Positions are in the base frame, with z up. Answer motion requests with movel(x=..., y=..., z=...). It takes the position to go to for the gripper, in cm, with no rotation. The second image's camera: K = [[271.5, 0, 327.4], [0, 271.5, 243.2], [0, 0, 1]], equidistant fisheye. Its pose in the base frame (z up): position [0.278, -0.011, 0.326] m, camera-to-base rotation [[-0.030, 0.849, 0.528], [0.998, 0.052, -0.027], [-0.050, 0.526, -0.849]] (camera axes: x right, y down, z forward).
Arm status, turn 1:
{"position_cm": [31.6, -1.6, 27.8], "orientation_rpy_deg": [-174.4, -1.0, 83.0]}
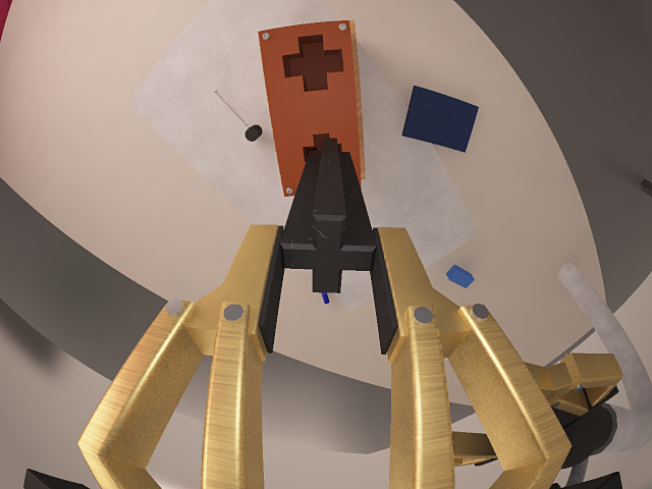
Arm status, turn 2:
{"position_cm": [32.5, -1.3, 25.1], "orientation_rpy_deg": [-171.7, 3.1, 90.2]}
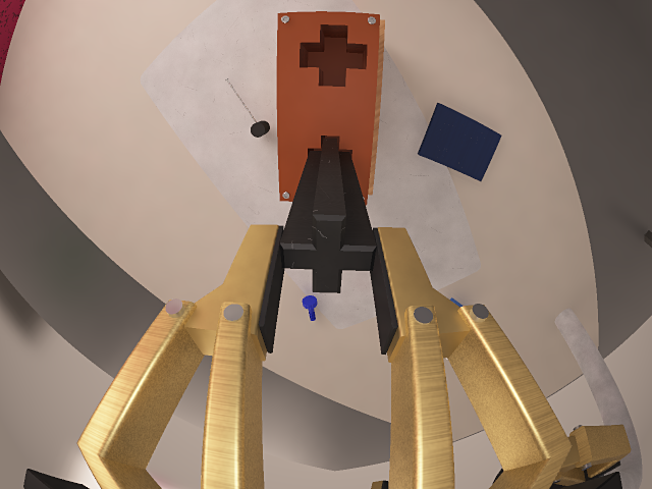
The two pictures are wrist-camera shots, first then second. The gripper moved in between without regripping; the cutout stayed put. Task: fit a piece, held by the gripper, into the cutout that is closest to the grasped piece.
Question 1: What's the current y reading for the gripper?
-1.3 cm
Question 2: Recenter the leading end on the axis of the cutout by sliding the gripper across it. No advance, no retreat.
movel(x=32.6, y=-1.3, z=25.1)
